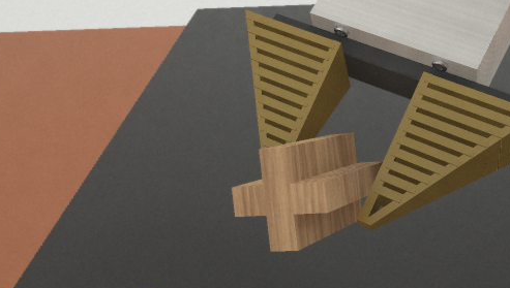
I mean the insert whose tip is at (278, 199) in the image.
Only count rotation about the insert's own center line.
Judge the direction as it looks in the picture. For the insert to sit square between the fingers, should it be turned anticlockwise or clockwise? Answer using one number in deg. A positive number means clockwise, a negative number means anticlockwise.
26

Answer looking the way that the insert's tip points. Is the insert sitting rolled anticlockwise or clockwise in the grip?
Clockwise

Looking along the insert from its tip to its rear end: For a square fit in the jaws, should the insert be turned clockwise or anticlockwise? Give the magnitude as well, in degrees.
26° clockwise

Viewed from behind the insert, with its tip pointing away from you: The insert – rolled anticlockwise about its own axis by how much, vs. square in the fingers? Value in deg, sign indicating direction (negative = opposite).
-26
